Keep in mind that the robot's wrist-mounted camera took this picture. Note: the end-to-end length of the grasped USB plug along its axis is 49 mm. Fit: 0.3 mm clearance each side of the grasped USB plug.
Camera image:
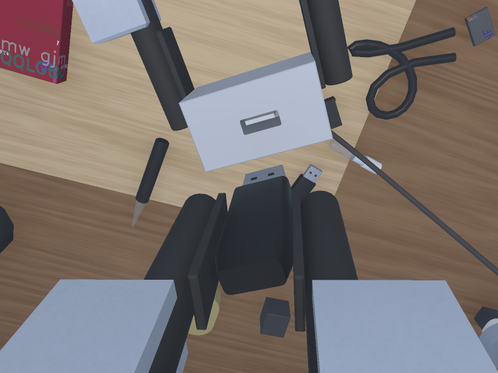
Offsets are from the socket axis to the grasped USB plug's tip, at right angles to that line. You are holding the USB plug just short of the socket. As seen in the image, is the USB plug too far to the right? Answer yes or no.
Yes
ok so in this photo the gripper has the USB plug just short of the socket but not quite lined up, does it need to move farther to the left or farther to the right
farther to the left
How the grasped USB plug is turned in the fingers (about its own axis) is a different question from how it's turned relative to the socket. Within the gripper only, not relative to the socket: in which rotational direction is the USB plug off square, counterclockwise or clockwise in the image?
Counterclockwise
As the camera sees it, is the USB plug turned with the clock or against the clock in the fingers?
against
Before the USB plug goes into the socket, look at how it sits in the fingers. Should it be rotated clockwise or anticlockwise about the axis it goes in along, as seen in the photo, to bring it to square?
It should be rotated clockwise.
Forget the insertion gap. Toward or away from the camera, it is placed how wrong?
Too far away from the camera
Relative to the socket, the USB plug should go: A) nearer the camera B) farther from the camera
A
